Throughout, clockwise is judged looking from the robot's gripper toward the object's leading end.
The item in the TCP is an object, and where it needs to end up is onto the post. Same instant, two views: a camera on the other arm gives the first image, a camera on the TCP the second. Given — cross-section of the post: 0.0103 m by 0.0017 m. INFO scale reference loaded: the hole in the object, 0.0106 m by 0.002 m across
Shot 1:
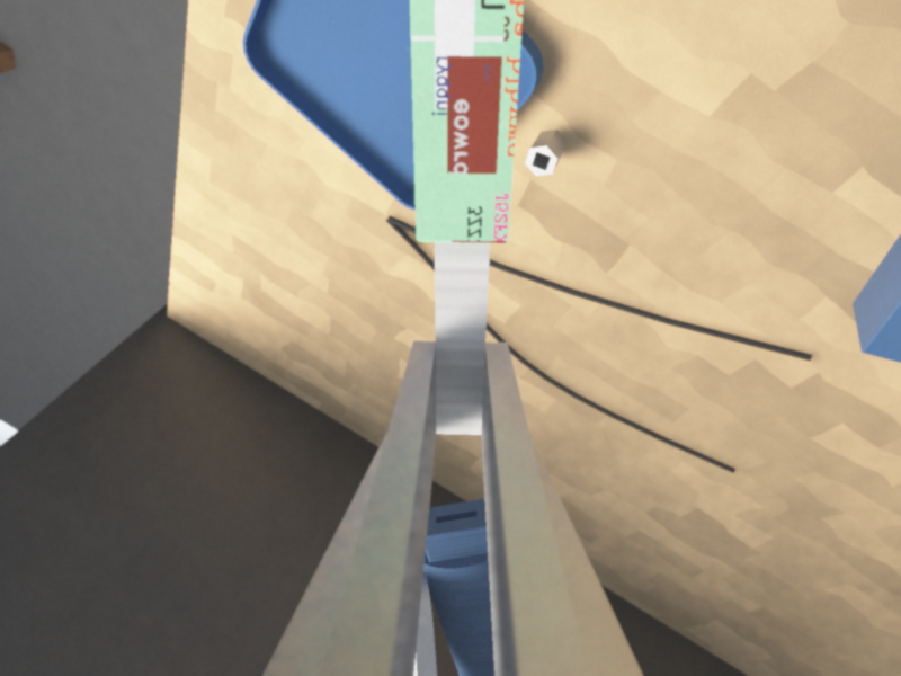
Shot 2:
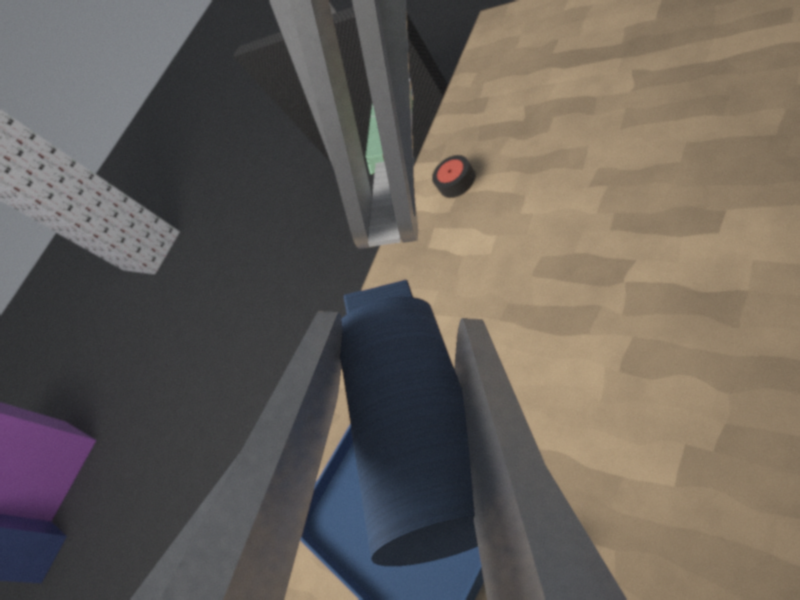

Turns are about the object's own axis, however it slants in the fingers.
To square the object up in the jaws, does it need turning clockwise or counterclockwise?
Clockwise
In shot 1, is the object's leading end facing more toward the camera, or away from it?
Toward
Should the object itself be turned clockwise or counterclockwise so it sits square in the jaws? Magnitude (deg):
Clockwise, 11 degrees
